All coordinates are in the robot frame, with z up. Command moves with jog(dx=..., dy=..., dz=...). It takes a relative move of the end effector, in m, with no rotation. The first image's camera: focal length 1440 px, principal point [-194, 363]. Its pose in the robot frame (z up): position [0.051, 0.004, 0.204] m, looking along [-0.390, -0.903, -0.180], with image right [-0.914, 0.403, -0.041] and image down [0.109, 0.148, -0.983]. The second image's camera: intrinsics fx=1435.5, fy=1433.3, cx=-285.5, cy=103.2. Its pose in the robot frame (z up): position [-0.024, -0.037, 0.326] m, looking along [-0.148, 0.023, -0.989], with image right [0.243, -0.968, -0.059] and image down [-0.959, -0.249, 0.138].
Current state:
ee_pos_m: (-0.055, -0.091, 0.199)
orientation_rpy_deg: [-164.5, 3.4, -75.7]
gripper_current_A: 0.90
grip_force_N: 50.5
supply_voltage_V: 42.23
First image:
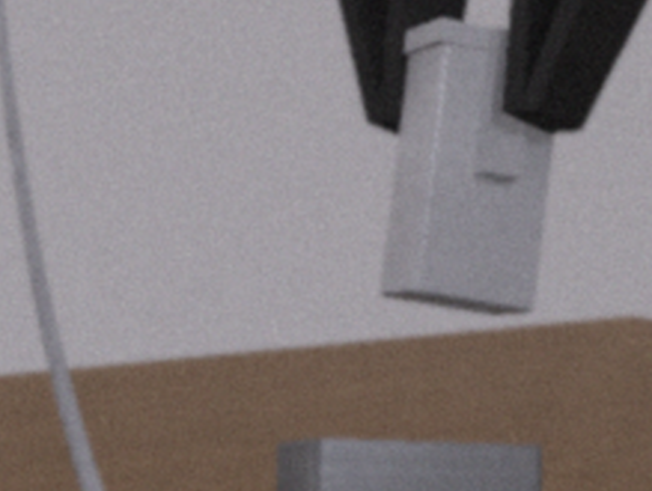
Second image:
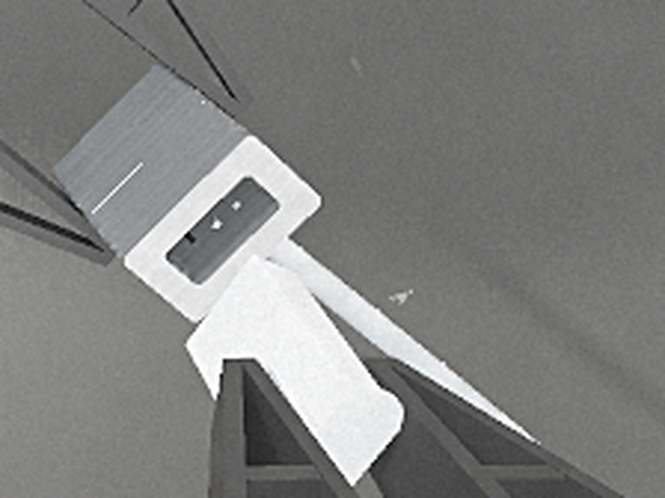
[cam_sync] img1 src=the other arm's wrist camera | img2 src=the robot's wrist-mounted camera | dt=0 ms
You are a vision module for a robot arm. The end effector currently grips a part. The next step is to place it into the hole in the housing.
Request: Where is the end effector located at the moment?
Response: (-0.055, -0.091, 0.199)
